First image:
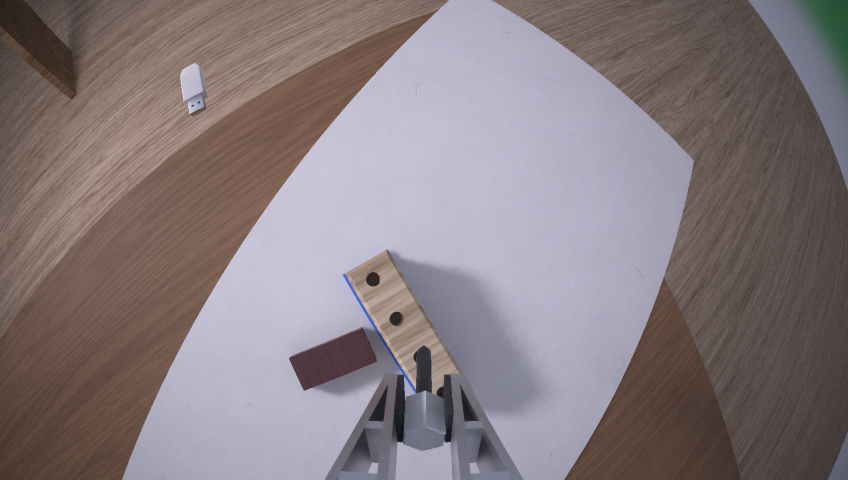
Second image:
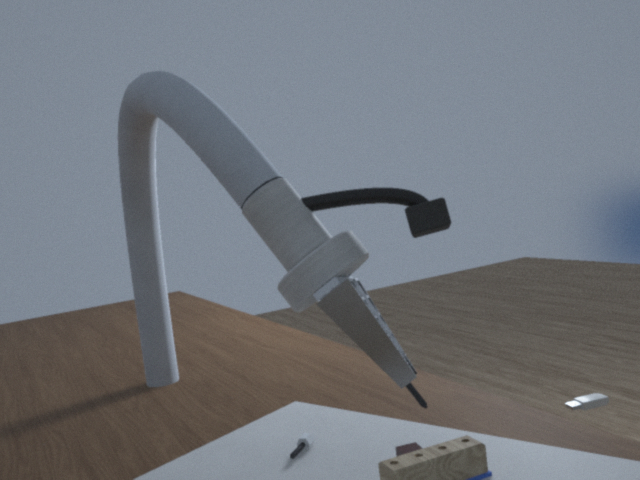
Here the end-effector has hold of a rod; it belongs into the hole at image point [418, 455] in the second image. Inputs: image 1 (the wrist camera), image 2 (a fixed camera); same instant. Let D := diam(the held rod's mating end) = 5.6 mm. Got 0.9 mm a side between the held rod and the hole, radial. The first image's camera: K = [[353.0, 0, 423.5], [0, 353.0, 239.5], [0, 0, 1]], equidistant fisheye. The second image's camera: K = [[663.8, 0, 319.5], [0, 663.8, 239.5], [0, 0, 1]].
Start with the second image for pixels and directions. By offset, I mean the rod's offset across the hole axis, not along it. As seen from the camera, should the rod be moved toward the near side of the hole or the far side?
near
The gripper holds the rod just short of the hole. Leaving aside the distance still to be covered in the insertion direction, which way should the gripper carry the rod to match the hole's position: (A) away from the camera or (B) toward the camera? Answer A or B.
B
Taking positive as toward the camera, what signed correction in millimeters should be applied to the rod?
+3.8 mm
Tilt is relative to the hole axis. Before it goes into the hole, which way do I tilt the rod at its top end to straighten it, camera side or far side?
Camera side
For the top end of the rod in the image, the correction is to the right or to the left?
right
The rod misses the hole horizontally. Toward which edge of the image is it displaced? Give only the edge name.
right
